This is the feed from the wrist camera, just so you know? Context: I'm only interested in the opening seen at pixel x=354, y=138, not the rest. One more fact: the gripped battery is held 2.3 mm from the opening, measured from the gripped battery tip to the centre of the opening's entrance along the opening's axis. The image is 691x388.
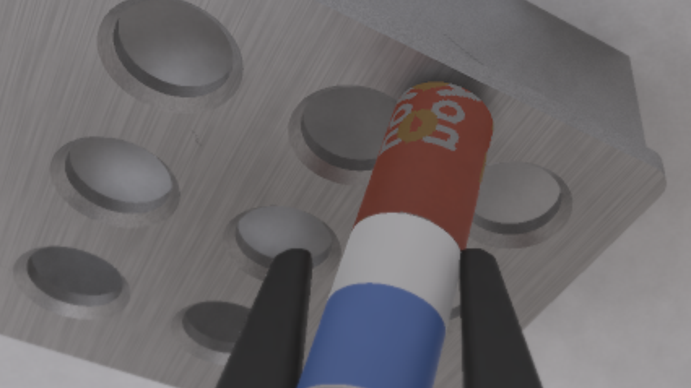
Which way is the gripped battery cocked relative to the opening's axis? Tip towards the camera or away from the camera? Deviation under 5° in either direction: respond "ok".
ok
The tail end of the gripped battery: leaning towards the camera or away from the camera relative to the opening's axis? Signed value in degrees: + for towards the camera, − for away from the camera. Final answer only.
-3
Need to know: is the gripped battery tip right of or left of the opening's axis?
Right
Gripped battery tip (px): (444, 120)
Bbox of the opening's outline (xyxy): [299, 94, 408, 178]
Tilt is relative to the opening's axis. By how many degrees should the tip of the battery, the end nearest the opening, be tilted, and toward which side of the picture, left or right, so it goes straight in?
9° to the left
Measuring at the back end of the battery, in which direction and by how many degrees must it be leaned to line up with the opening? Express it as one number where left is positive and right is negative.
-9°
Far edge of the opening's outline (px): (352, 177)
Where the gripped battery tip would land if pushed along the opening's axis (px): (444, 110)
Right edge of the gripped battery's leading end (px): (493, 131)
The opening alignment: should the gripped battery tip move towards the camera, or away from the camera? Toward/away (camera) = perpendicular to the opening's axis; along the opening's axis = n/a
Away
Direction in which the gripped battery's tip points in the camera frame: [0.16, -0.74, 0.65]
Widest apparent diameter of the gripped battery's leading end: 101 px
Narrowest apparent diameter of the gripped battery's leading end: 75 px
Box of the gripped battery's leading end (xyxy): [395, 80, 493, 157]
